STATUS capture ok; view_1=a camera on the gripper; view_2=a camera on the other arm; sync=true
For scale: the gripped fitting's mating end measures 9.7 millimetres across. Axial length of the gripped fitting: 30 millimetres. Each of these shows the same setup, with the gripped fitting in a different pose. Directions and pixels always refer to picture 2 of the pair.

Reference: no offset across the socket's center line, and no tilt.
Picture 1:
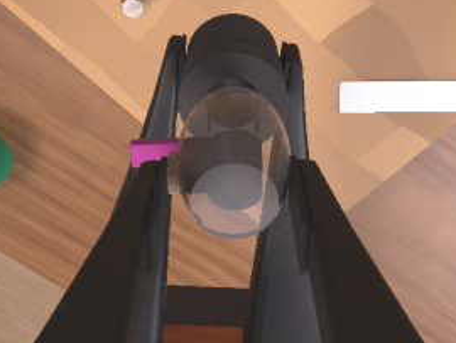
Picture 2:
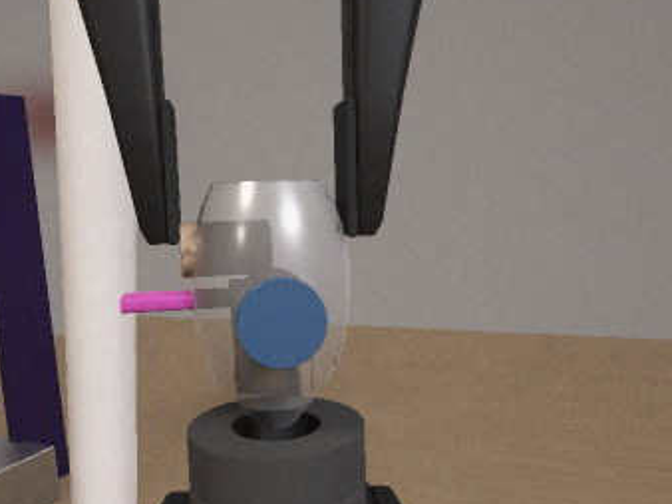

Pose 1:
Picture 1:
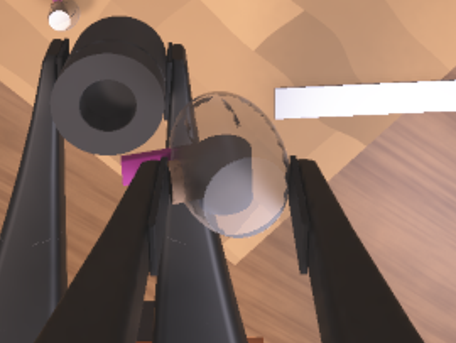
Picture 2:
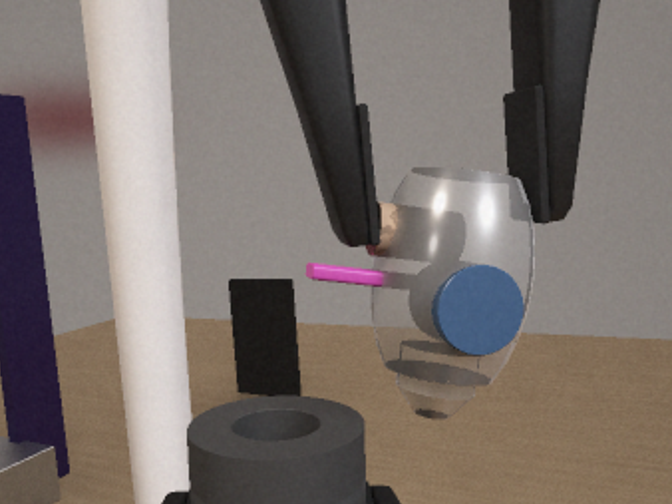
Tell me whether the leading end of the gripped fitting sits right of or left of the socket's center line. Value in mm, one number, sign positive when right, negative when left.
19
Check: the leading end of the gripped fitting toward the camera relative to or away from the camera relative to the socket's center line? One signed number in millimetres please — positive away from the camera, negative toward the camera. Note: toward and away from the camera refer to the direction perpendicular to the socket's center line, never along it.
2
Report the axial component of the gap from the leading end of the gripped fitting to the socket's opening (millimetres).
1

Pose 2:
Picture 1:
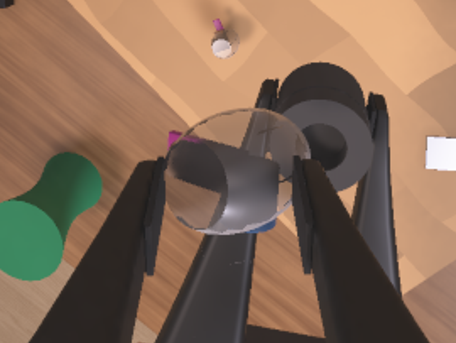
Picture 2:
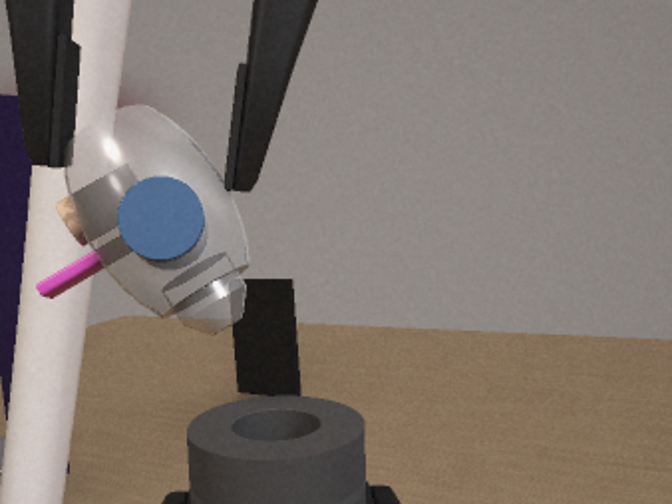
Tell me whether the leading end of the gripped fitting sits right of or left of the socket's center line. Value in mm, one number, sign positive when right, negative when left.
-6
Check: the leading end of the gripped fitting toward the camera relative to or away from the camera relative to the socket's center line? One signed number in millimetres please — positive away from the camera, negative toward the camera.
5
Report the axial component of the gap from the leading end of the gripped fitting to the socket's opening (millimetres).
11

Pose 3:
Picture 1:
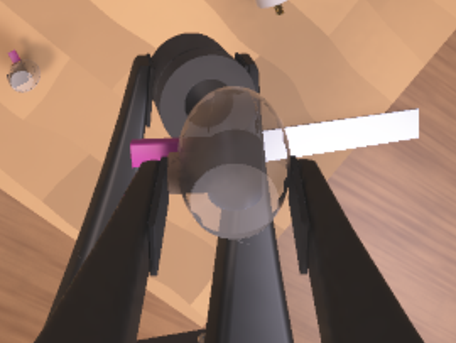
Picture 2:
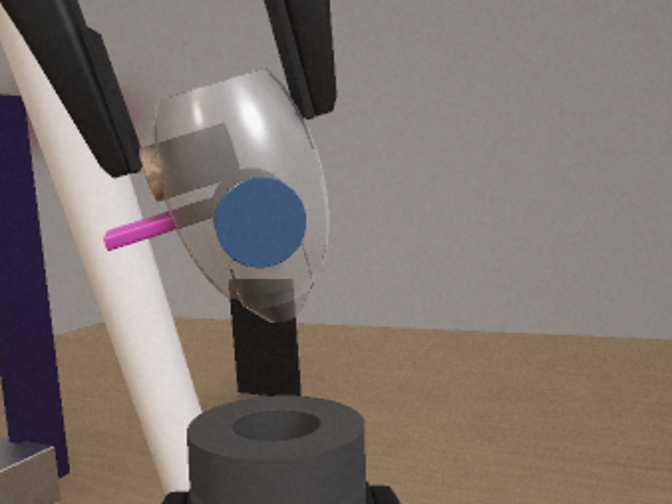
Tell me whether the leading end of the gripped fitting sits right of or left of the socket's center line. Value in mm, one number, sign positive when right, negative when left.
2
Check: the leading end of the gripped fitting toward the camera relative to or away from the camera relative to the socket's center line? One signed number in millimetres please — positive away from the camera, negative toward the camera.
4
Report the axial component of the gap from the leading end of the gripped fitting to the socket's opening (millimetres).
13
